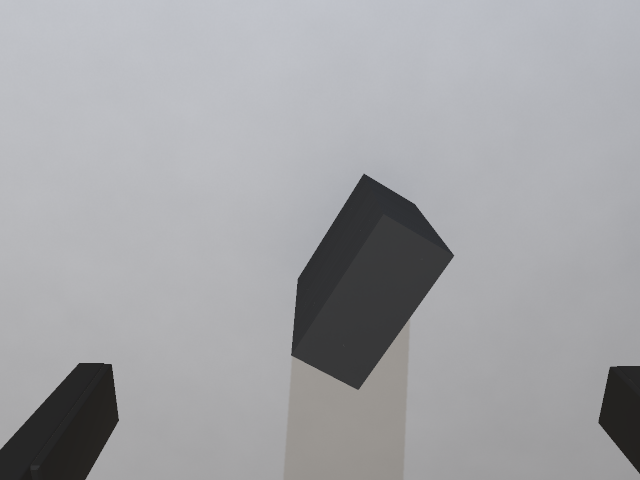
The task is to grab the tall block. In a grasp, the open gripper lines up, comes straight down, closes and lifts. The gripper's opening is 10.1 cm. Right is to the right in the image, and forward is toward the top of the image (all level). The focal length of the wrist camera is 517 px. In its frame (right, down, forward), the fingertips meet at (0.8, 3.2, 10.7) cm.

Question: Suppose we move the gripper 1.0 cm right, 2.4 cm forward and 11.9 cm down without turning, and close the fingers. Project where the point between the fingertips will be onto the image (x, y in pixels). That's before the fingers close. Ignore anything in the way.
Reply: (361, 173)

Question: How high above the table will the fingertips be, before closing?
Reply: 3.2 cm

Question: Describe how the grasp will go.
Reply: A finger catches its edge, and pushes it aside.

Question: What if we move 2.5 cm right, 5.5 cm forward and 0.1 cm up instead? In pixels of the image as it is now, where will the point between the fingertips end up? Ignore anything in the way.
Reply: (512, 123)
